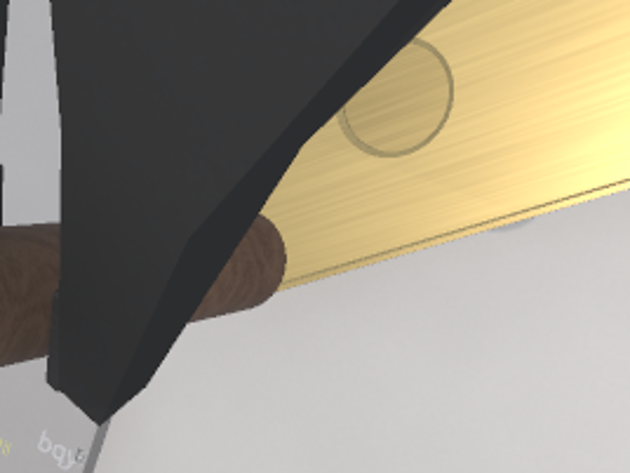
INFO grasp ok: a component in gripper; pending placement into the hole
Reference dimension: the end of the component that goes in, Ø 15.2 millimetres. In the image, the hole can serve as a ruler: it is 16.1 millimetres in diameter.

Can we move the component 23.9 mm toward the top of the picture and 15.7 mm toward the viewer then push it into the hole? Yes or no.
Yes. It's already straight, so go ahead.
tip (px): (238, 259)
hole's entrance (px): (393, 97)
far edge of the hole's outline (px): (341, 99)
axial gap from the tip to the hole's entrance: 19.5 mm
